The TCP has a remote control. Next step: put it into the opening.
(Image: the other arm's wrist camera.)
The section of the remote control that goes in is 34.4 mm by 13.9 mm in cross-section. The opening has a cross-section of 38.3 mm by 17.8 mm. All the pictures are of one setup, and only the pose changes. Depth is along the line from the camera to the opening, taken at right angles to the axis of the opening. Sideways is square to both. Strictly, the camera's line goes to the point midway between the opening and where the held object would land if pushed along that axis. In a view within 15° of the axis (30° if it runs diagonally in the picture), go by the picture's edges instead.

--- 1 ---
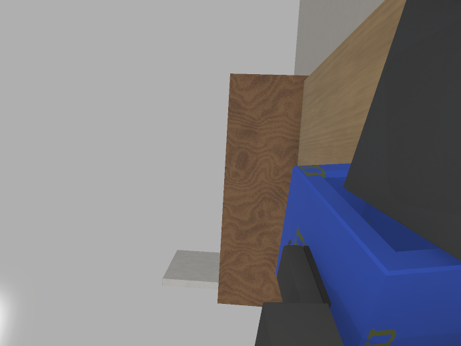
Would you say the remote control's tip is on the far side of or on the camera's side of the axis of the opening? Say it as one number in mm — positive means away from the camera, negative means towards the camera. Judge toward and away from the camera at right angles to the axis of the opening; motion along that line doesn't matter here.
-7.3

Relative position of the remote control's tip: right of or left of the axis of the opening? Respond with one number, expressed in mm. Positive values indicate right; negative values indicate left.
7.3

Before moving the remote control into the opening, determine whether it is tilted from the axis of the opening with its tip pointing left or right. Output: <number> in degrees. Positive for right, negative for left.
-3
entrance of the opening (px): (384, 201)
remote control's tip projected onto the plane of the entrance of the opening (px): (410, 222)

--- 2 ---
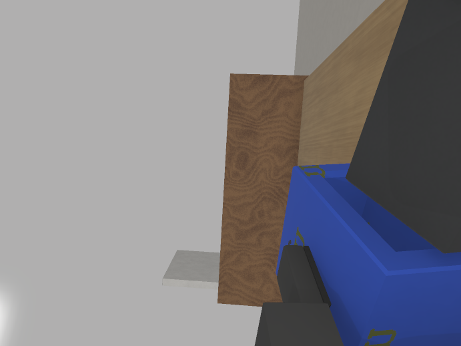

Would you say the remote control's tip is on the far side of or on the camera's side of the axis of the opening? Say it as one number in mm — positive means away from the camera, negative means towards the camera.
-6.0

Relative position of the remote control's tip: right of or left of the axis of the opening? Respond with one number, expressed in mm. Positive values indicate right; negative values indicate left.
5.8

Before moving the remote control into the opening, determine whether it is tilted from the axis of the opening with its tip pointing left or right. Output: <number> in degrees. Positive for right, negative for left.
-4
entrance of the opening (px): (384, 201)
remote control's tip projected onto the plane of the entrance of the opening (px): (405, 218)

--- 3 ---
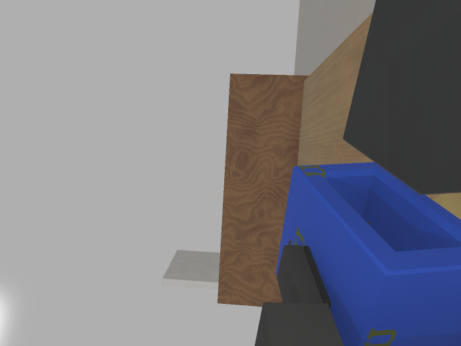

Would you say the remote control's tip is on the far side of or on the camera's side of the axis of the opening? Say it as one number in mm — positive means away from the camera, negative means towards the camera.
0.5

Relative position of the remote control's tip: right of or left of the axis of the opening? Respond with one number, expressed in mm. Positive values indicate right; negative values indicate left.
0.4

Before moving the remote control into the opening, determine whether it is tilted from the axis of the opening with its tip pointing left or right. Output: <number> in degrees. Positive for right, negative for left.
0
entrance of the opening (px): (384, 201)
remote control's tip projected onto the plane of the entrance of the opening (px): (386, 201)

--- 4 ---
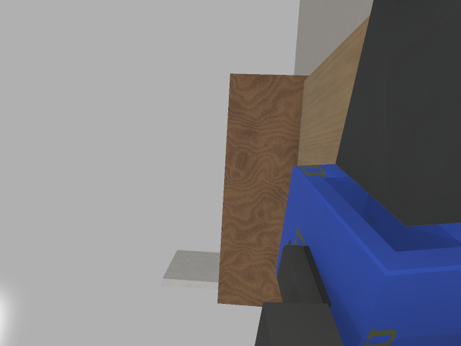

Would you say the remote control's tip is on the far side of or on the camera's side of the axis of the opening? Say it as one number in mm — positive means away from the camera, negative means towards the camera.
0.0

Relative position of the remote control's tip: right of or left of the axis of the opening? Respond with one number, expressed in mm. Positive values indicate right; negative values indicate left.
0.0

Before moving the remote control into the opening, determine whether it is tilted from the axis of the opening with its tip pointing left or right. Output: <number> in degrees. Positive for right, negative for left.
0
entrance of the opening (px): (384, 201)
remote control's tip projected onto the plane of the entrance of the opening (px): (384, 201)
